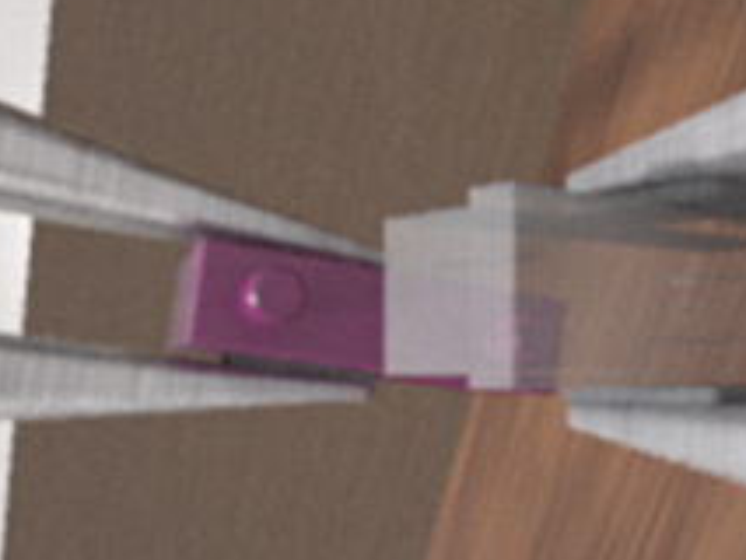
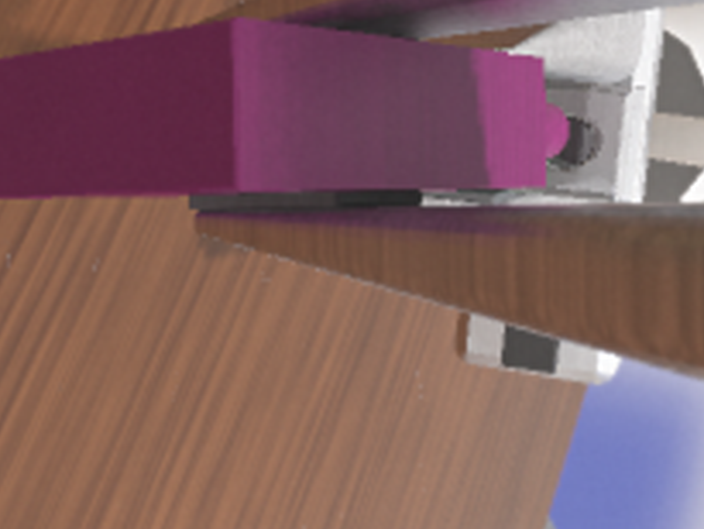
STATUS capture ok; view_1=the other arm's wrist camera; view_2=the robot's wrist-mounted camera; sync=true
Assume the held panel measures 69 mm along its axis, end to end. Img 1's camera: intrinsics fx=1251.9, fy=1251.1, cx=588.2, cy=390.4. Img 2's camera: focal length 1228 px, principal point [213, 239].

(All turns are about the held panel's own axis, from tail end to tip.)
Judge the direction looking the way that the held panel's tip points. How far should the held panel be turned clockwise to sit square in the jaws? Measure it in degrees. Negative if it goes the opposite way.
0
